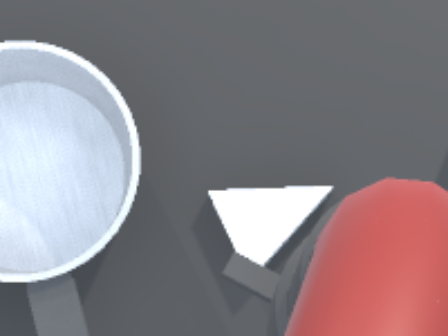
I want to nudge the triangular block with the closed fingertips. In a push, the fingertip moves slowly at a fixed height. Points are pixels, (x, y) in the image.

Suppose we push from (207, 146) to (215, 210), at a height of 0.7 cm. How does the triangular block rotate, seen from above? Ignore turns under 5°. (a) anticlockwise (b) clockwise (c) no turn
a
